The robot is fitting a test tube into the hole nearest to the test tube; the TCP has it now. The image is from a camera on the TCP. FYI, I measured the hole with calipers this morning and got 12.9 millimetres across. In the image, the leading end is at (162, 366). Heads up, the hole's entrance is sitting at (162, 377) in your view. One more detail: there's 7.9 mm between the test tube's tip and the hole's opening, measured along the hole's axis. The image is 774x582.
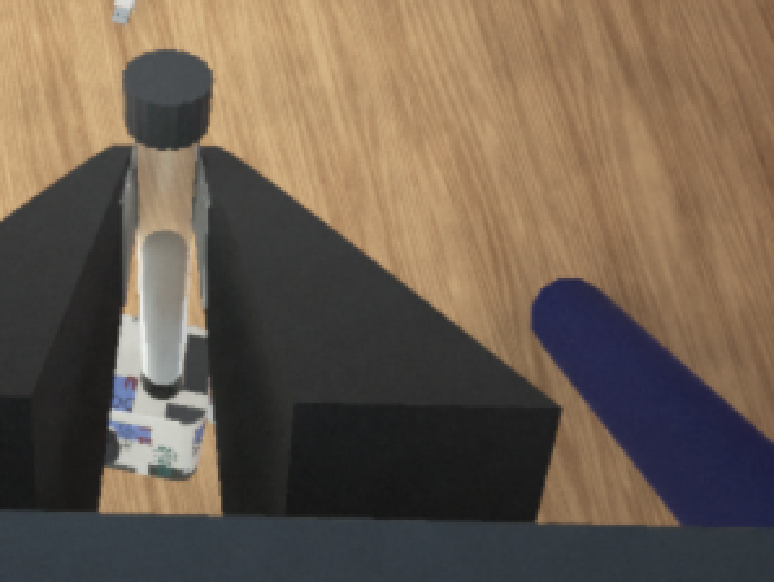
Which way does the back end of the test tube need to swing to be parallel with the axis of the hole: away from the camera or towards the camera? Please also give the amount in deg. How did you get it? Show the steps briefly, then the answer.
Leading end at (162, 366)
50 mm back along its center line: (164, 266)
If it were straight, that would be at (164, 266)
The difference has a component of 0.0 px towards the camera
At about 3.87 px/mm, that's 0.0 / 3.87 = 0.0 mm
Its back end leans asin(0.0 / 50) = 0° that way
Final answer: 0°

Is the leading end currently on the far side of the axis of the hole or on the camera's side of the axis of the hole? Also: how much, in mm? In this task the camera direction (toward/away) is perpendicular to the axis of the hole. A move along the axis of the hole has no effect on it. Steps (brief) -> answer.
Leading end at (162, 366), hole at (162, 377)
Gap along the axis ≈ 7.9 mm
Pushed straight in, it lands at (162, 377)
Its miss has a component of 0.0 px towards the camera
Scale that way ≈ 3.4 px/mm
Offset = 0.0 / 3.4 = 0.0 mm
Final answer: 0.0 mm

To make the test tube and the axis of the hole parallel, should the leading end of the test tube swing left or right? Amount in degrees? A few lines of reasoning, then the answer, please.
Leading end at (162, 366)
50 mm back along its center line: (164, 266)
If it were straight, that would be at (164, 266)
The difference has a component of 0.0 px left
At about 4.52 px/mm, that's 0.0 / 4.52 = 0.0 mm
Its back end leans asin(0.0 / 50) = 0° that way
Final answer: 0°

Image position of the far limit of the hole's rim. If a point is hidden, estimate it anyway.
(162, 356)

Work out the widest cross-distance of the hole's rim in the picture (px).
44

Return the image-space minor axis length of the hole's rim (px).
43

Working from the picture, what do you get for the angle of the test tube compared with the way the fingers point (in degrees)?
60

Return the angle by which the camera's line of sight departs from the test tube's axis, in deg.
24

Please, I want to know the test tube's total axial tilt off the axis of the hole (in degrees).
0
